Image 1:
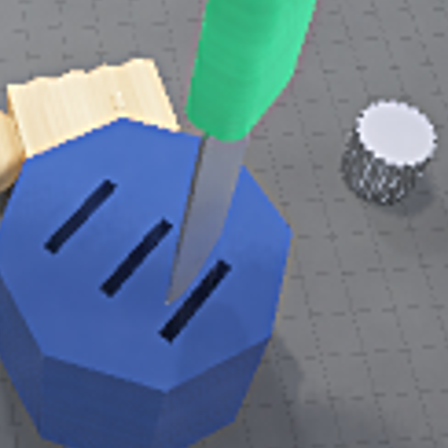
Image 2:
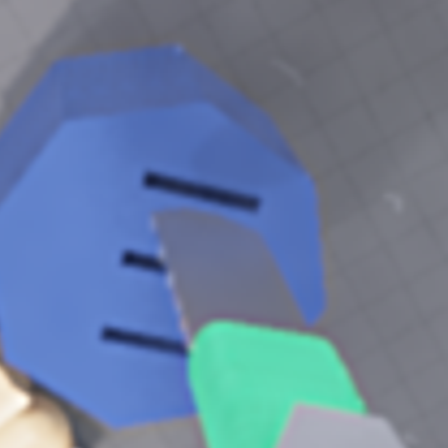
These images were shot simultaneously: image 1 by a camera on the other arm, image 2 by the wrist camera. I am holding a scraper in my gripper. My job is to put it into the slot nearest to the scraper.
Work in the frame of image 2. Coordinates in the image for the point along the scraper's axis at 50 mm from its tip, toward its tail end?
(239, 307)
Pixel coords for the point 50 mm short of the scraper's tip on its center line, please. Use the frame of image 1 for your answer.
(220, 163)
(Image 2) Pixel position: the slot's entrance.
(201, 192)
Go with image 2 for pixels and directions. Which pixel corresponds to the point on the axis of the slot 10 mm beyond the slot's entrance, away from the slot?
(208, 208)
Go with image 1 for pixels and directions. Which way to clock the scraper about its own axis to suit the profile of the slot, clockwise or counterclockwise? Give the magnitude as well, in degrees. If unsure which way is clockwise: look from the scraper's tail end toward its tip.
clockwise, 2.4 degrees
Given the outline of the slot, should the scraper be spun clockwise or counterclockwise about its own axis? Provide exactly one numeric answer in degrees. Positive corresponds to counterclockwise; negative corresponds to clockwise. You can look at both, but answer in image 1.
-2.4
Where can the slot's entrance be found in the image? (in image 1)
(196, 299)
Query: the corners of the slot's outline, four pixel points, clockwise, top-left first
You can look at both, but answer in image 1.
(219, 258), (232, 267), (170, 343), (158, 333)
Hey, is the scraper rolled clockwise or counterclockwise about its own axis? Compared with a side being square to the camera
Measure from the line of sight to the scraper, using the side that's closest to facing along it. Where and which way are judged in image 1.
clockwise
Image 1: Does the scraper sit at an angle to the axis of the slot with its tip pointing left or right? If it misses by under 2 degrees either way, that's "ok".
ok
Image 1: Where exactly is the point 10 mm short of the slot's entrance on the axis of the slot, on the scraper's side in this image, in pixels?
(201, 279)
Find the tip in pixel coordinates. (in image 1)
(188, 284)
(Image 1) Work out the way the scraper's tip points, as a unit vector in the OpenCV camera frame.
[-0.03, 0.61, 0.79]
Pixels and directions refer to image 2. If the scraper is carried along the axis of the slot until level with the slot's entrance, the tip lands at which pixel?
(198, 205)
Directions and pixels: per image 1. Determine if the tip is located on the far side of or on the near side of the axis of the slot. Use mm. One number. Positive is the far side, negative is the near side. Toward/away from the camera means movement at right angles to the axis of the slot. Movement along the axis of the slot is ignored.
+1
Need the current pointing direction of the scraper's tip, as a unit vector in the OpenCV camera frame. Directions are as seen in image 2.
[-0.20, -0.39, 0.90]
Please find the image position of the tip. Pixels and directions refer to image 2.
(200, 211)
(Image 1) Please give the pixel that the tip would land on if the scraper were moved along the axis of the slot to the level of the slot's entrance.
(186, 292)
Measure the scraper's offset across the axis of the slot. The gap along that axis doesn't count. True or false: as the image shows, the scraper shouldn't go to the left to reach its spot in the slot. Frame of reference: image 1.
True
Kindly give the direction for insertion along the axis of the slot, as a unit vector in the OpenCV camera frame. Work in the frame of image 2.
[-0.20, -0.39, 0.90]
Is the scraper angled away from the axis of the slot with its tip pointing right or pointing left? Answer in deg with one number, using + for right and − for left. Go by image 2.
0.0
